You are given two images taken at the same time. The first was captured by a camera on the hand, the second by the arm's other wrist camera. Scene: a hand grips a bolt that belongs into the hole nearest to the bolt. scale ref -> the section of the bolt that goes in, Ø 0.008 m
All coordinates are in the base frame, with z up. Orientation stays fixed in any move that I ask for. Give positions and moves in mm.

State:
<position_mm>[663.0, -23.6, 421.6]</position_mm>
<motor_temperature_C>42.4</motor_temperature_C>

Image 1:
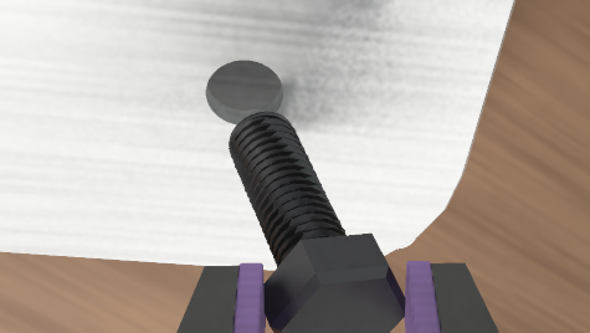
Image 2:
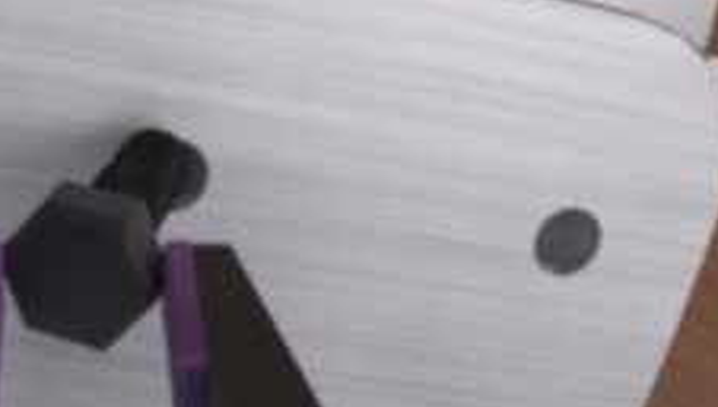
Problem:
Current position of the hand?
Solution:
[663.0, -23.6, 421.6]

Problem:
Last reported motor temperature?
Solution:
42.4 C
